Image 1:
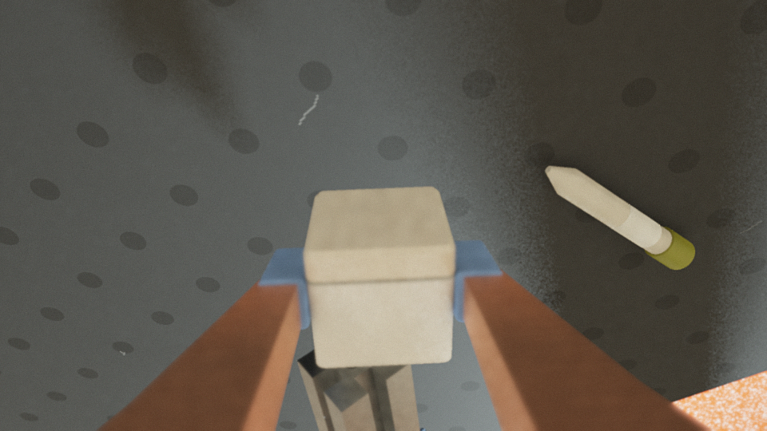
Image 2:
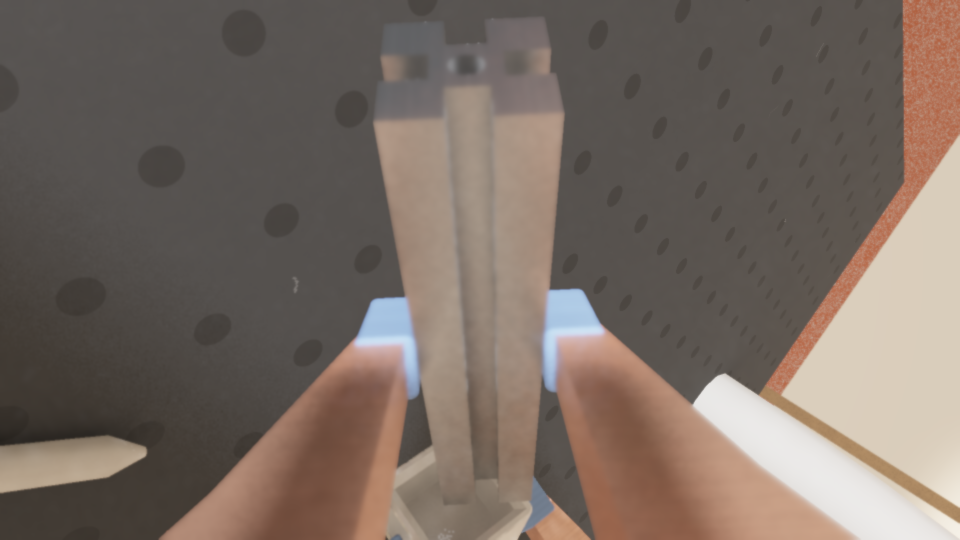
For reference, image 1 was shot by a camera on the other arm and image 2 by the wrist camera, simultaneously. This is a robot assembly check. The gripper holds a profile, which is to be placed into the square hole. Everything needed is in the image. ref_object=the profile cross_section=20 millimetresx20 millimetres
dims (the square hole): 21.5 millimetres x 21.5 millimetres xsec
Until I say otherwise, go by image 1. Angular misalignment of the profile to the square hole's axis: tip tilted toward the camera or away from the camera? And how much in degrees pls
Toward, 6 degrees
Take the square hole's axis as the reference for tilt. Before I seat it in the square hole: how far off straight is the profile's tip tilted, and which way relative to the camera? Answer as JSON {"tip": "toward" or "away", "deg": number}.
{"tip": "toward", "deg": 6}
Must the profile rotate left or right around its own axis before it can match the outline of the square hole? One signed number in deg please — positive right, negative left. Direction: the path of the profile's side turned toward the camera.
-36
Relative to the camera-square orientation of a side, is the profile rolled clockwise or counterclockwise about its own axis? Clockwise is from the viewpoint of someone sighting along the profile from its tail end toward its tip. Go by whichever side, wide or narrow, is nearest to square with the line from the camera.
Clockwise
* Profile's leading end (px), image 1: (352, 361)
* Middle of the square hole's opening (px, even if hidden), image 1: (382, 322)
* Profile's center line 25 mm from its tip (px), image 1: (366, 423)
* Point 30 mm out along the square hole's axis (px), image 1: (386, 413)
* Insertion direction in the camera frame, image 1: [-0.03, -0.89, -0.45]
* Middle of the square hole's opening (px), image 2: (455, 496)
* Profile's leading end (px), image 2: (485, 461)
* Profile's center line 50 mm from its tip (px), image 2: (479, 343)
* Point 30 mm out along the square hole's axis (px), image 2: (467, 446)
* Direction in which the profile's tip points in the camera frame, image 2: [0.02, 0.66, 0.75]
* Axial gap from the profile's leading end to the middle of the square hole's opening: 0.0115 m
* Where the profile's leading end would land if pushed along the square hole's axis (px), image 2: (479, 479)
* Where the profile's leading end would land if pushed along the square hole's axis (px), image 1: (349, 324)
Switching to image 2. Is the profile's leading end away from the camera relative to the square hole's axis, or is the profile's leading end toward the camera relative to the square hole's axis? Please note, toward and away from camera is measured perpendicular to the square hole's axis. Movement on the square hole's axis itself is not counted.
Away
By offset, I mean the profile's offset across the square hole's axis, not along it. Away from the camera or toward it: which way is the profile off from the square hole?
away
